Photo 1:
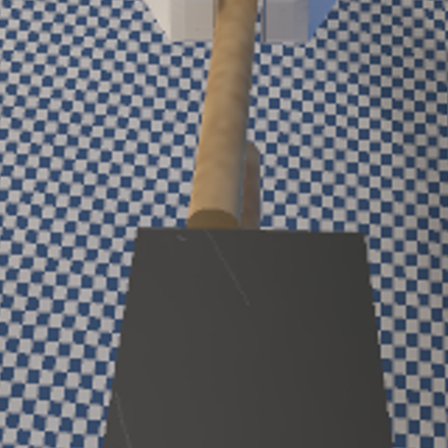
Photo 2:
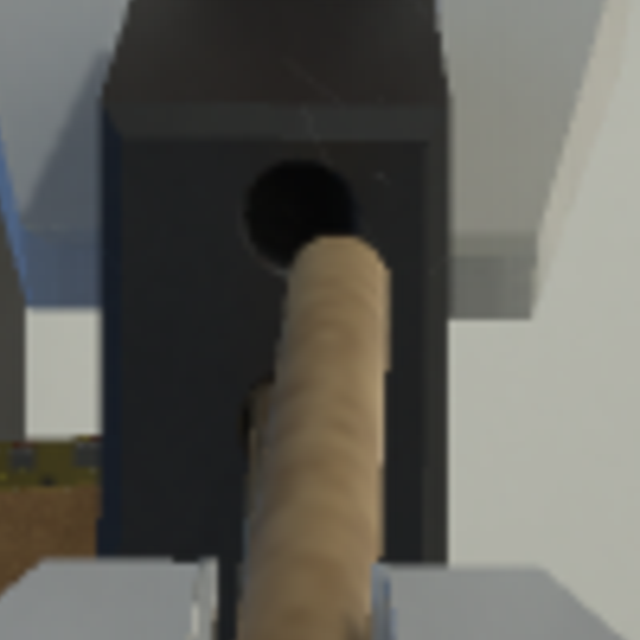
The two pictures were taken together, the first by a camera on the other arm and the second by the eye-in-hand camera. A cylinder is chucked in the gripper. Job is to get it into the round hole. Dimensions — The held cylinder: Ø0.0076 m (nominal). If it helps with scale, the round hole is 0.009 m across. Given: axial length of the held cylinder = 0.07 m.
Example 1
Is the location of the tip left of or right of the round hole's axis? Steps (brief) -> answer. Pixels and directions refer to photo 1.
Tip at (213, 227), round hole at (233, 263)
Gap along the axis ≈ 7.8 mm
Pushed straight in, it lands at (210, 272)
Its miss has a component of 22.7 px left
Scale that way ≈ 7.52 px/mm
Offset = 22.7 / 7.52 = 3.0 mm
Answer: left

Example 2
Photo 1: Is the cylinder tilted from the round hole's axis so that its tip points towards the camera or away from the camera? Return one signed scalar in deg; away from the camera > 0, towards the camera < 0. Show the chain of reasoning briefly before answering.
Tip at (213, 227)
50 mm back along its center line: (236, 17)
If it were straight, that would be at (225, 24)
The difference has a component of 7.6 px towards the camera
At about 4.36 px/mm, that's 7.6 / 4.36 = 1.7 mm
Its back end leans asin(1.7 / 50) = 2° that way, so its tip points away from the camera
Answer: 2

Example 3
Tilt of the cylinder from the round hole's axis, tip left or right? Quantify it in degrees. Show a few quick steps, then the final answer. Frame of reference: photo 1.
Tip at (213, 227)
50 mm back along its center line: (236, 17)
If it were straight, that would be at (225, 24)
The difference has a component of 11.1 px right
At about 5.27 px/mm, that's 11.1 / 5.27 = 2.1 mm
Its back end leans asin(2.1 / 50) = 2° that way, so its tip points left
Answer: left, 2°

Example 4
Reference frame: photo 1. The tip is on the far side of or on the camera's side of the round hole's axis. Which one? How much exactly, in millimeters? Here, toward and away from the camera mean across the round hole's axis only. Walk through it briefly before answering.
Photo 1: tip at (213, 227), round hole at (233, 263)
Photo 2: tip at (338, 285), round hole at (300, 219)
Let g be the gap along the axis, d the offset away from photo 1's camera, and s the offset to the right in photo 1
s ≈ -3.0 mm
In photo 1 it looks 4.7 mm out along the axis: 0.76 g - 0.65 d - 0.01 s = 4.7
In photo 2 it looks 4.6 mm out along the axis: 0.4 g + 0.91 d + 0.06 s = 4.6
Solving: g = 7.7 mm, d = 1.9 mm
Answer: far side, 1.9 mm
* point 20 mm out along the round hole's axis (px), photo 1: (237, 157)
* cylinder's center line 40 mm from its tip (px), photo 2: (311, 584)
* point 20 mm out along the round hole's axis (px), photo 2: (295, 340)
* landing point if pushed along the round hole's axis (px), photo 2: (338, 240)

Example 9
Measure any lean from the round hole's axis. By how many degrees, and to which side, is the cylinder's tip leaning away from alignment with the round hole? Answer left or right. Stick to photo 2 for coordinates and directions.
3 degrees, right
